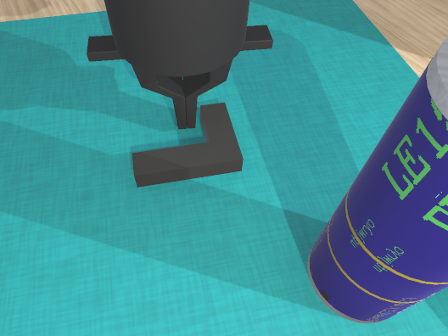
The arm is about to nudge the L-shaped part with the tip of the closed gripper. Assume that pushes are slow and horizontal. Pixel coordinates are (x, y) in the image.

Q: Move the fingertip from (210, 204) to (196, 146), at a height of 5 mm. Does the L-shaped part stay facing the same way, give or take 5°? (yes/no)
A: yes
